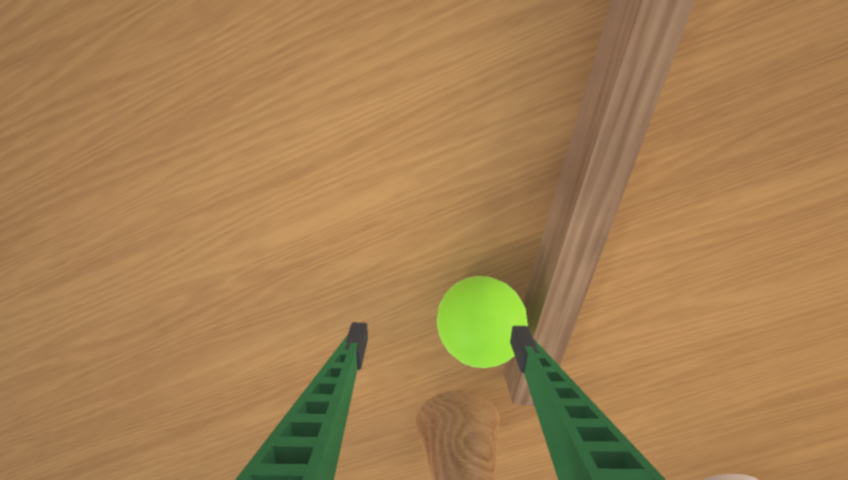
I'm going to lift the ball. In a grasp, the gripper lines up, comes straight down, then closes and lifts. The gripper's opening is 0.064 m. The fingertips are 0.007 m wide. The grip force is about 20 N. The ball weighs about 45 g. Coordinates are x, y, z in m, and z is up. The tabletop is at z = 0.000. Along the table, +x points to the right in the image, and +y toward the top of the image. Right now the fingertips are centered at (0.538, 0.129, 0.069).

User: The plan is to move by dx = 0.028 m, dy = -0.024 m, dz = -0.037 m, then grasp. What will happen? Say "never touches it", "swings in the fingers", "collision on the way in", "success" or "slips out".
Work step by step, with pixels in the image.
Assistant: Open fingertips: (428, 325) and (539, 328)
Their height above the table: 0.032 m
Way in: clear.
The fingers overlap it by 0.020 m from their tips.
Width at the pads: 0.050 m
Once gripped, the pads press on it about 10° from head-on.
Weight: about 45 g
Center of mass: (481, 320), 0.001 m horizontally from the middle of where it's gripped
The pads can hold that.
Answer: success
